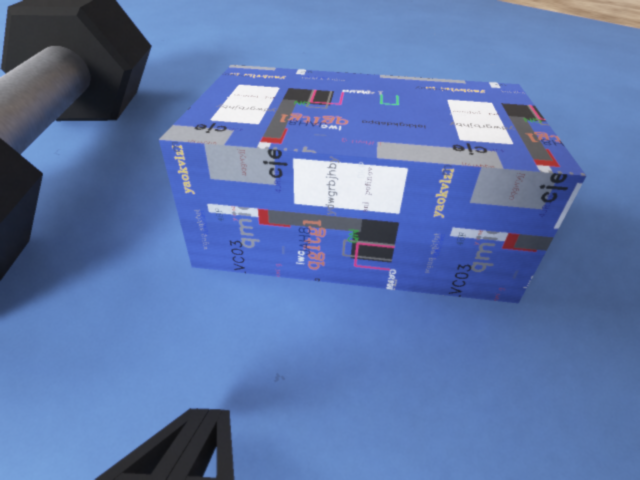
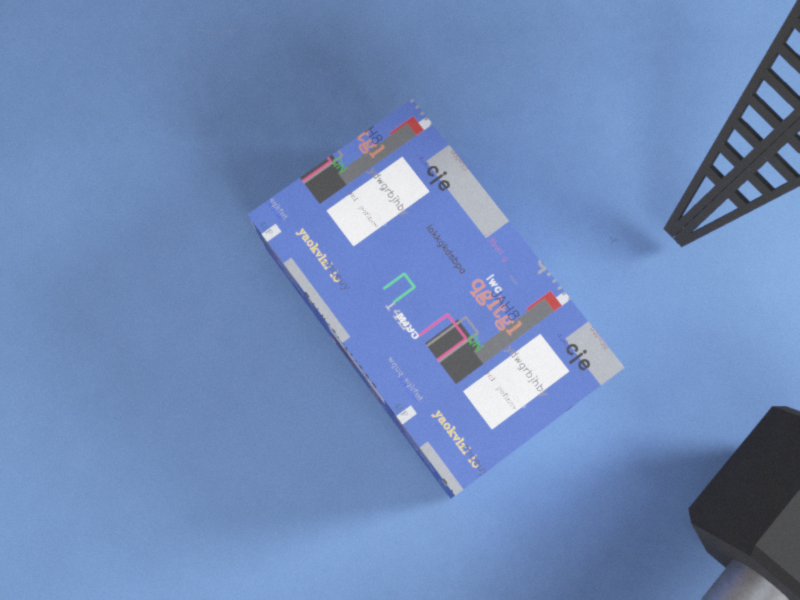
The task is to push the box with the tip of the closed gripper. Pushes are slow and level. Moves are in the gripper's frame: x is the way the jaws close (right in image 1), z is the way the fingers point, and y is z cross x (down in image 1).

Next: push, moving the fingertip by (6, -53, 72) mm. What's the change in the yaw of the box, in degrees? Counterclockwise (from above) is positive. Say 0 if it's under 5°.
-26

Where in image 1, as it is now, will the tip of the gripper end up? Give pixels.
(278, 201)

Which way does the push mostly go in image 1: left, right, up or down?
up

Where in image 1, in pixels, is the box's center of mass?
(361, 172)

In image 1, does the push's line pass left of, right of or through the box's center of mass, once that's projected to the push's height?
Left of it

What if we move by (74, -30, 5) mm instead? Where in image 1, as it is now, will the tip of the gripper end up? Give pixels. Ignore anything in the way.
(526, 303)

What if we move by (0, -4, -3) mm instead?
(205, 412)

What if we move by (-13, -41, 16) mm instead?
(182, 236)
